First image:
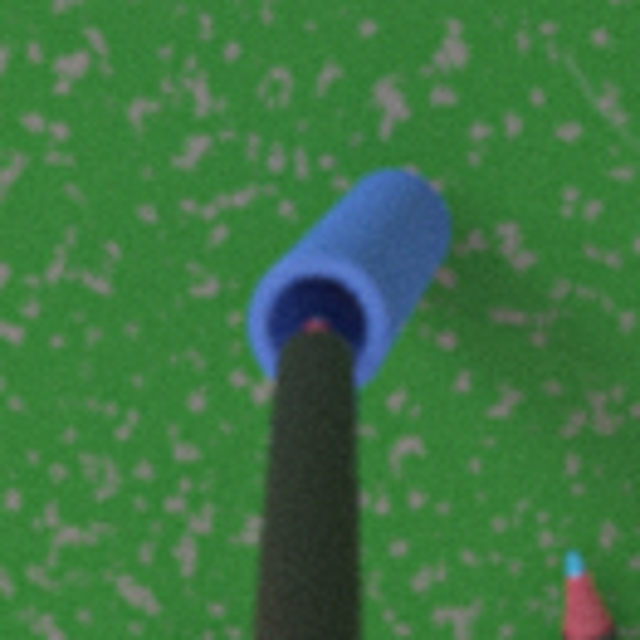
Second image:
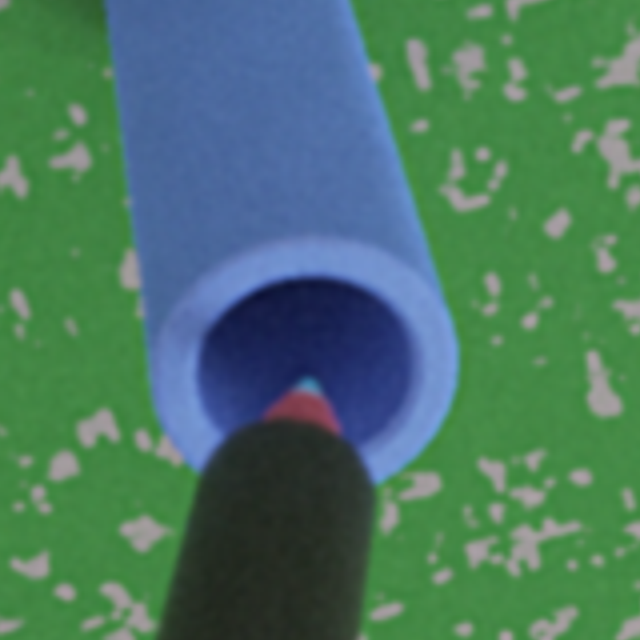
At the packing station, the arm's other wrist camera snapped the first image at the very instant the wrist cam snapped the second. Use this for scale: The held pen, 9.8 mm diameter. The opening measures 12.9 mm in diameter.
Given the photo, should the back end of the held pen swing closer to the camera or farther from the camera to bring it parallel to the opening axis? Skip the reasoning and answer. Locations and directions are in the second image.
farther
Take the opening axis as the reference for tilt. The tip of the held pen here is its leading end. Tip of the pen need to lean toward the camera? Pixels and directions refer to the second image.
Yes
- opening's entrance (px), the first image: (318, 329)
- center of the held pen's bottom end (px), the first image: (317, 324)
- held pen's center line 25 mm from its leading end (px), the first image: (314, 405)
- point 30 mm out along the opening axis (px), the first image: (264, 398)
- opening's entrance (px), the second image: (306, 376)
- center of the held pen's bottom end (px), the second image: (309, 387)
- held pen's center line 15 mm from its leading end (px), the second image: (285, 503)
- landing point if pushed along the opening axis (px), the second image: (308, 385)
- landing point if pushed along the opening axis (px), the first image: (317, 323)
